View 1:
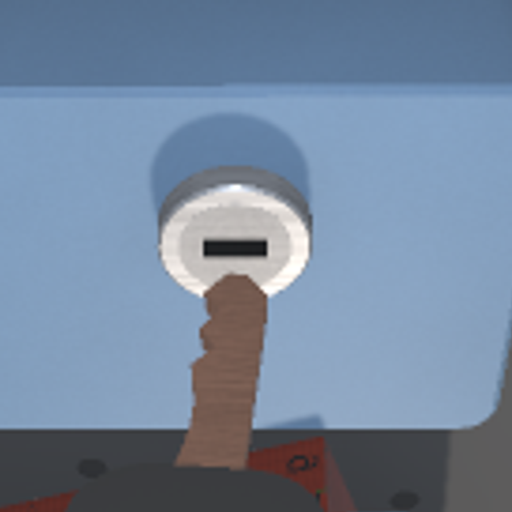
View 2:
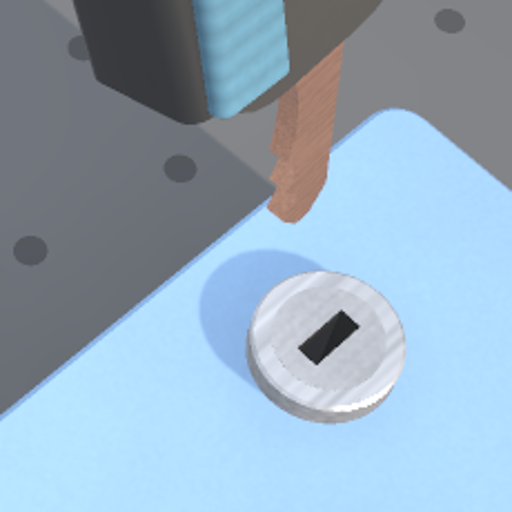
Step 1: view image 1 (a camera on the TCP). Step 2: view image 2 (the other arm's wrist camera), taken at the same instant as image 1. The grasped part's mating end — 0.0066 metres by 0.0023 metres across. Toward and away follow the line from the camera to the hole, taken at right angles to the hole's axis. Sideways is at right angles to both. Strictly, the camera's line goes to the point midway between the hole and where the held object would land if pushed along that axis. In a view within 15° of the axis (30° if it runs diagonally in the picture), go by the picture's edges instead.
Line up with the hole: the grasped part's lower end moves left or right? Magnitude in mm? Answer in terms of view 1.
0 mm
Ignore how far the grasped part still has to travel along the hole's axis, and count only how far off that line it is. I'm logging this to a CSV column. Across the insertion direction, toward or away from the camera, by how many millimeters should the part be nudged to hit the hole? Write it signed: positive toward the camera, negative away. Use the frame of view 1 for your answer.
-9
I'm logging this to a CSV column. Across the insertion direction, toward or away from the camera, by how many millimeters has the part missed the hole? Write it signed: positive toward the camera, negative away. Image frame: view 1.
9
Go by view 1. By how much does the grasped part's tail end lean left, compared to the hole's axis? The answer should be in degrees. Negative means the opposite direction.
6
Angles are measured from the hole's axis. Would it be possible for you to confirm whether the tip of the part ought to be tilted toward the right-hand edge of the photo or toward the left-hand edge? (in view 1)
It ought to be tilted toward the left-hand edge.
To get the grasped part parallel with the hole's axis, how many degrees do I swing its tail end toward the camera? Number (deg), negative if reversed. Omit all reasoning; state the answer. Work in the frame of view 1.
-4
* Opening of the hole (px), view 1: (234,248)
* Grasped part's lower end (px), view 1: (237,283)
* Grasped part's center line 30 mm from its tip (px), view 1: (202,500)
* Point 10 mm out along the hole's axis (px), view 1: (235,311)
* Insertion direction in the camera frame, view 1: [0.02, -0.75, 0.66]
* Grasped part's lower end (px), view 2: (293,210)
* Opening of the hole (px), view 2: (328,337)
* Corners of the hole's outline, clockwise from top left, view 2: (296,348), (341,309), (360,326), (316,366)
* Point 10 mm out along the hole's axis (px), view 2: (347,294)
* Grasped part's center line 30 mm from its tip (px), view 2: (309,29)
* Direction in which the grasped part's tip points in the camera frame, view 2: [0.08, 0.43, 0.90]
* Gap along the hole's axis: 15 mm
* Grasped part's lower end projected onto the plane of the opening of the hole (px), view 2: (271,282)
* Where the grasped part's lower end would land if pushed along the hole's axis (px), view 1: (237,184)
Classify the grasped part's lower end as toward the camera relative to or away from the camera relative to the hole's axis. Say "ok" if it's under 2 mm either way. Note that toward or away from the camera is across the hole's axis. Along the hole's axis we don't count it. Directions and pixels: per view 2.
Away
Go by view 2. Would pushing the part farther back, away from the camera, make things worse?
Yes
